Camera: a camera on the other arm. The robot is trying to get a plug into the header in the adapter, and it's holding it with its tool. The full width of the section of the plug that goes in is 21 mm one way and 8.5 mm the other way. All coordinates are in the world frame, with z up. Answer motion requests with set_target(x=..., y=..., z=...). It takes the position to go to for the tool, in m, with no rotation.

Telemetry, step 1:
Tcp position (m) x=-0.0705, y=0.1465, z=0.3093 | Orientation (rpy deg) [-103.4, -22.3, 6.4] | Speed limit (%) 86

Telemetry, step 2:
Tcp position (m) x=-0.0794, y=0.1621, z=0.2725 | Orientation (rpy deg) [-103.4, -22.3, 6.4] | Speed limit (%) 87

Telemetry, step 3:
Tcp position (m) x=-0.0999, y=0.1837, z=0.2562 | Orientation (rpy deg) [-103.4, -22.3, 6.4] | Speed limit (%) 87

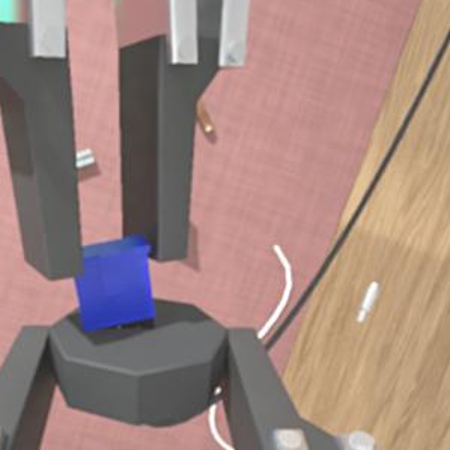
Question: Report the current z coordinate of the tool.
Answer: 0.2562
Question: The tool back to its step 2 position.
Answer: set_target(x=-0.0794, y=0.1621, z=0.2725)
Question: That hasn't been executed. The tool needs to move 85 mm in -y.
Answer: set_target(x=-0.0999, y=0.0987, z=0.2562)
